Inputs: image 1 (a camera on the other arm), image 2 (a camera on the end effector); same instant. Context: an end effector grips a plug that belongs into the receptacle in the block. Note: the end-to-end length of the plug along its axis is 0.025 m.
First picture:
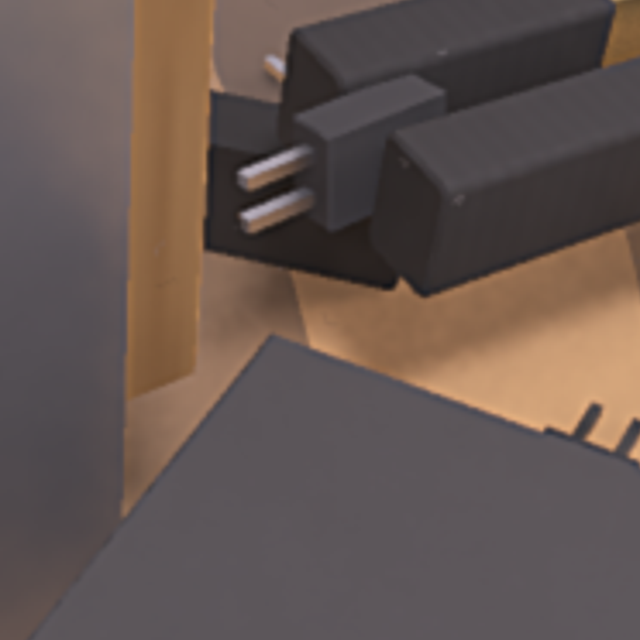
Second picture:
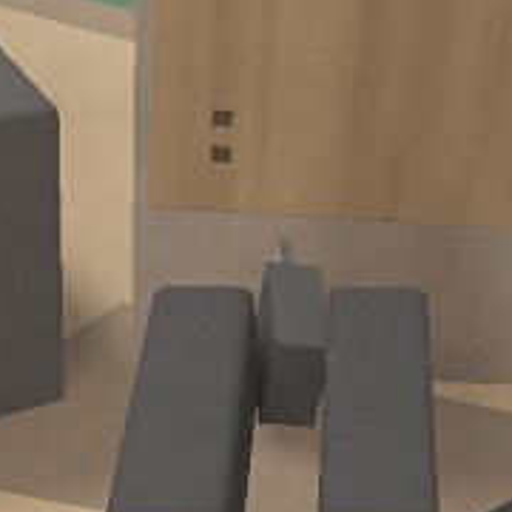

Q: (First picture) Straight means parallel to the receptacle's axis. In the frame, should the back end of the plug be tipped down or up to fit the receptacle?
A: down
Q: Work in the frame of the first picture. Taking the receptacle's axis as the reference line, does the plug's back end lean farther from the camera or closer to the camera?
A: farther
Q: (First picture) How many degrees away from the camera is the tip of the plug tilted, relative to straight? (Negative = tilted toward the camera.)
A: -2.7°
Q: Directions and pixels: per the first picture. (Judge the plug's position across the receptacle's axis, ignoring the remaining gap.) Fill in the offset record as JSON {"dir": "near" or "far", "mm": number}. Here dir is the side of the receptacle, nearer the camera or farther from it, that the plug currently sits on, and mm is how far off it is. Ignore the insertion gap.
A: {"dir": "far", "mm": 11}
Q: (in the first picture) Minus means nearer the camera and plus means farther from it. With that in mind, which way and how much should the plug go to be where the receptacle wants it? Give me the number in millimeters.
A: -11 mm
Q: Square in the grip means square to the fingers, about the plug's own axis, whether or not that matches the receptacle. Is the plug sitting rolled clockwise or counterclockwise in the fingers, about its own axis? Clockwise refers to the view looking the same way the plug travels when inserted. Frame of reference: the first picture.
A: clockwise
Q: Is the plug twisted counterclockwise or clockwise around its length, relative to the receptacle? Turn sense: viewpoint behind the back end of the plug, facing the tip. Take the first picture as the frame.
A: clockwise
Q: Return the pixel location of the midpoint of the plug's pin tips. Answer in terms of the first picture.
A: [244, 202]
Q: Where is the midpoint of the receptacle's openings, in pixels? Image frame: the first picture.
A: [152, 224]
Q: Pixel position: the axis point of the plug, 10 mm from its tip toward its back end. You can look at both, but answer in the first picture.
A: [321, 170]
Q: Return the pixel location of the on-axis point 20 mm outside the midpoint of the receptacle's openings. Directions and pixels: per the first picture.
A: [329, 161]
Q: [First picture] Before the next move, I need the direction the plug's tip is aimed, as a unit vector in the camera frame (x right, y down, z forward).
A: [-0.76, 0.32, -0.57]
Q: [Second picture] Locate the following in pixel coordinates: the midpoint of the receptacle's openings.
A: [222, 138]
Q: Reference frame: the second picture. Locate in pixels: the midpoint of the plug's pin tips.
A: [279, 262]
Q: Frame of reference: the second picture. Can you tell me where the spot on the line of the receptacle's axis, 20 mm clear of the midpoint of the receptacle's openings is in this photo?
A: [217, 219]
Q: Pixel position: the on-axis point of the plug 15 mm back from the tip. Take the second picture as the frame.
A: [288, 334]
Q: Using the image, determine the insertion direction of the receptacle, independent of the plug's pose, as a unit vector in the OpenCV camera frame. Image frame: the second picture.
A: [-0.07, -0.56, 0.82]
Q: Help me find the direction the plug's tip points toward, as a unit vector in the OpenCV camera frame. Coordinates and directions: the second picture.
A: [-0.14, -0.57, 0.81]
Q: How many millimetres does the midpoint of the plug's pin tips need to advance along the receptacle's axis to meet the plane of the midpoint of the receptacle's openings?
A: 16 mm
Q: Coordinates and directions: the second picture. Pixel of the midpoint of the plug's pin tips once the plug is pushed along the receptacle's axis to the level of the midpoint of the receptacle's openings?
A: [278, 198]
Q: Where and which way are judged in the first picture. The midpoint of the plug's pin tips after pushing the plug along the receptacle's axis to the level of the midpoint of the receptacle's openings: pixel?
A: [109, 251]
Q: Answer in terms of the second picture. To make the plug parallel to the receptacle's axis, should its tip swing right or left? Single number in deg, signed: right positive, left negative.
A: 3.7
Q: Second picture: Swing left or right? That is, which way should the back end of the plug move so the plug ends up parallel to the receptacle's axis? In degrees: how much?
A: 3.7° left
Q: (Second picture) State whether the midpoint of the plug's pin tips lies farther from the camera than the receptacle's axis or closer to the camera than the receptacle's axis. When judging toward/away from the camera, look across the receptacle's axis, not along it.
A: farther
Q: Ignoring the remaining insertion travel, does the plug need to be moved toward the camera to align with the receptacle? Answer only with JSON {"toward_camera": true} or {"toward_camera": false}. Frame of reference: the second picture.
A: {"toward_camera": true}
